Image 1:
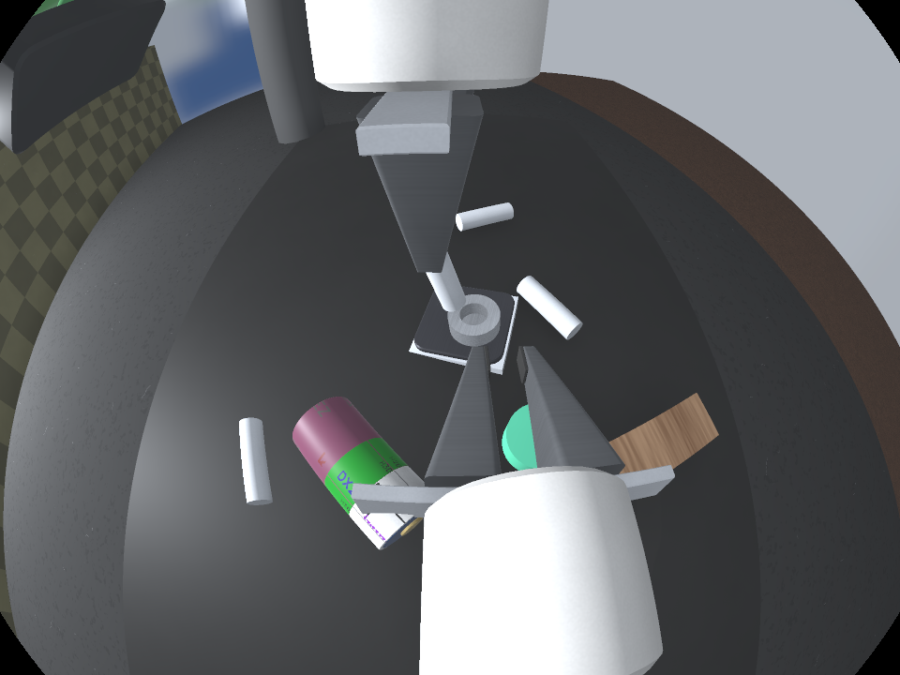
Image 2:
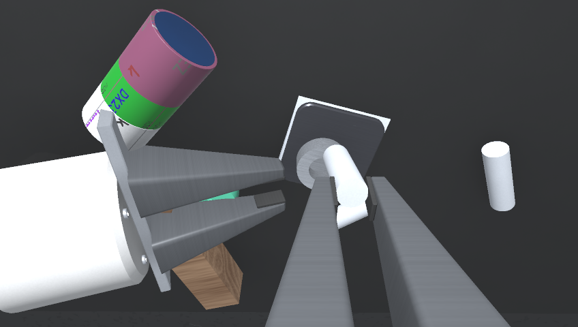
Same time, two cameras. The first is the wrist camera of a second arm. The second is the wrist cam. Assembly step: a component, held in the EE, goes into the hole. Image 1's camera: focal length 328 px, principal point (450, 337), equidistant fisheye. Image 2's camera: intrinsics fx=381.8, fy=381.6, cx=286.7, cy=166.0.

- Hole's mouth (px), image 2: (322, 169)
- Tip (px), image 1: (454, 302)
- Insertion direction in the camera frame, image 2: [0.00, -0.54, 0.84]
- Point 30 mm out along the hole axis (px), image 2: (328, 204)
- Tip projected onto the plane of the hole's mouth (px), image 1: (454, 306)
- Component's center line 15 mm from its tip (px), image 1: (445, 282)
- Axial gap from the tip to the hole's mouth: 3.5 mm
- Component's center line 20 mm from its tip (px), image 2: (342, 171)
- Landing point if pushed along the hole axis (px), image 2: (335, 153)

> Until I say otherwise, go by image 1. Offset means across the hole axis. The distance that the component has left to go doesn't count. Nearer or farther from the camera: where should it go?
nearer

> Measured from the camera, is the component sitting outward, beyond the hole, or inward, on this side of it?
Outward
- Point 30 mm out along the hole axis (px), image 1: (470, 273)
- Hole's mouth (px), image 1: (473, 313)
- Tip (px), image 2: (335, 156)

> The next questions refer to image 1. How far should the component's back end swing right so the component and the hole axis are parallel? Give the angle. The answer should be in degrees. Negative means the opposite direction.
11

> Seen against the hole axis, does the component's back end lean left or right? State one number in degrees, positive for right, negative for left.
-11

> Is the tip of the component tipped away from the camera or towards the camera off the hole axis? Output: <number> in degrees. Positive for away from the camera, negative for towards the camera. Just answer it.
-3

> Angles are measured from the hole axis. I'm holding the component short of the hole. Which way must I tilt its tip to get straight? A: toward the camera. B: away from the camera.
B

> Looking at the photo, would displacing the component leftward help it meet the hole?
No

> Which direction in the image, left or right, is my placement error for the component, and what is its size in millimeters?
Left, 9.7 mm
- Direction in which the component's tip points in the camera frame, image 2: [-0.04, -0.37, 0.93]

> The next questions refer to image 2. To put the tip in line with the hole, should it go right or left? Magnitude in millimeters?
7.9 mm left

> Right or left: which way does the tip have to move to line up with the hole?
Left
